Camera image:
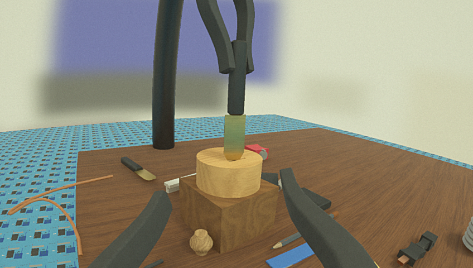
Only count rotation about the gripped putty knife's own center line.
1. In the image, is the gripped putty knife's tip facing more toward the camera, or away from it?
Away
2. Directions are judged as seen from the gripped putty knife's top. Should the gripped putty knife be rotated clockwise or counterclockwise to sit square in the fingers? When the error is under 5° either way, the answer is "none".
Counterclockwise
